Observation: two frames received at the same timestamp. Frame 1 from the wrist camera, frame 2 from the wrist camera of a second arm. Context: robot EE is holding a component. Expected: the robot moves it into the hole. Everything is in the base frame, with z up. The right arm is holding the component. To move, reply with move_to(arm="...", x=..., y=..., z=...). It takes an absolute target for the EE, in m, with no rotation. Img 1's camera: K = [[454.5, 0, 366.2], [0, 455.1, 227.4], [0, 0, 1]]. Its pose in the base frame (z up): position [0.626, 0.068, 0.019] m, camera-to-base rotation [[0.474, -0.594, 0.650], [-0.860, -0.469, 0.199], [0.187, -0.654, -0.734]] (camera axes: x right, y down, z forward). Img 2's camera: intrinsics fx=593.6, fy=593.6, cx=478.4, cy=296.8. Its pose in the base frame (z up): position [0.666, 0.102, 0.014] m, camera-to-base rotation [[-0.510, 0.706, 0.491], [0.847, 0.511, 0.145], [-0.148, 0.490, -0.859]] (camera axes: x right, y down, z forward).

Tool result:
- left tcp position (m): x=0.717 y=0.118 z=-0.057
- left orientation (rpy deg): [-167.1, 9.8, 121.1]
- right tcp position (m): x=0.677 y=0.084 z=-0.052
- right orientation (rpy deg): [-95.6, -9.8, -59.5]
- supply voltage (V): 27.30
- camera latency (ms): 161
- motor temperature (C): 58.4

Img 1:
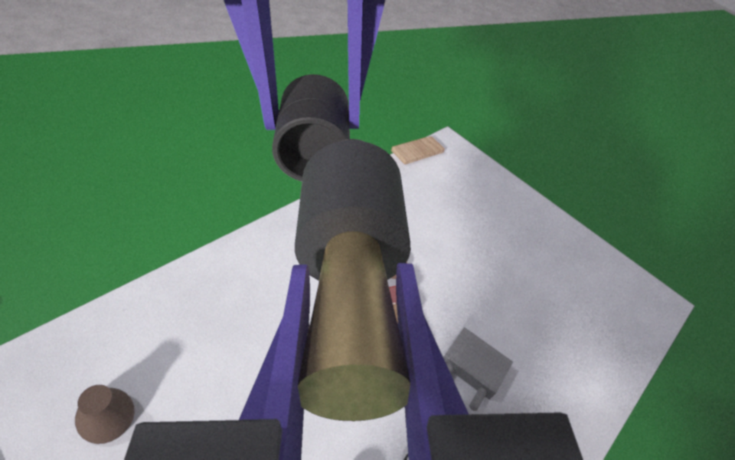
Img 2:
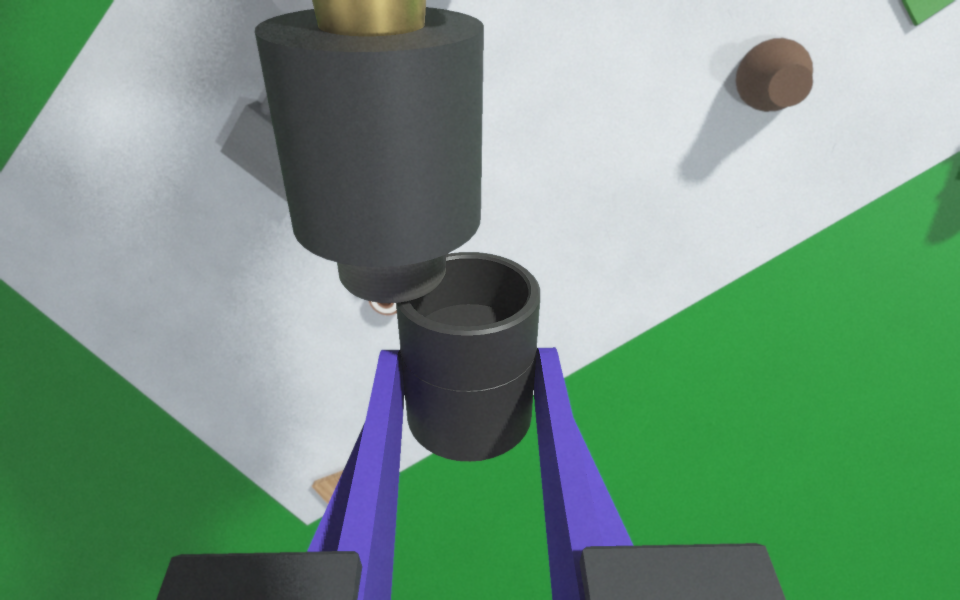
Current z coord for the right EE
-0.052 m

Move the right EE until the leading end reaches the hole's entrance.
move_to(arm="right", x=0.672, y=0.094, z=-0.051)
